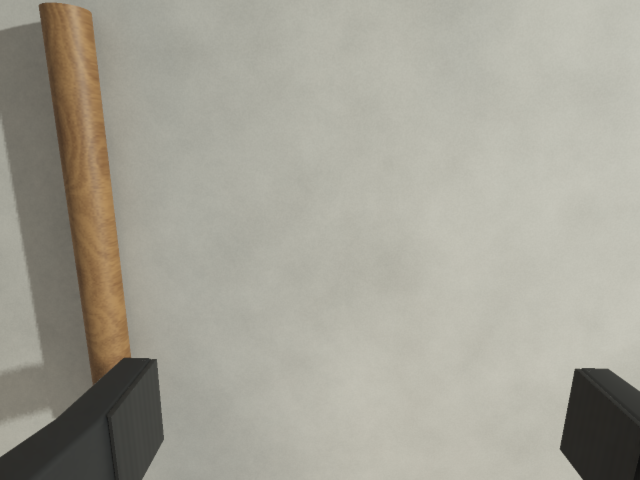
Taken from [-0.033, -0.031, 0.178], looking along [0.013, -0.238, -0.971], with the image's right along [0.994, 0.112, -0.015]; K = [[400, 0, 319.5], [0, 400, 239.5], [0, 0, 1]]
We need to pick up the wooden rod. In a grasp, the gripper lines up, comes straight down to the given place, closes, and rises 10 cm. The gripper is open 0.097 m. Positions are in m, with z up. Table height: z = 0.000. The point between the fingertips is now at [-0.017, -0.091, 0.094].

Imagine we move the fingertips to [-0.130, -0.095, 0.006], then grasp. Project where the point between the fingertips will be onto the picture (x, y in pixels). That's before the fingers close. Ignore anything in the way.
[96, 261]

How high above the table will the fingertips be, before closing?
0.006 m

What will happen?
It's held firmly, and lifts cleanly.
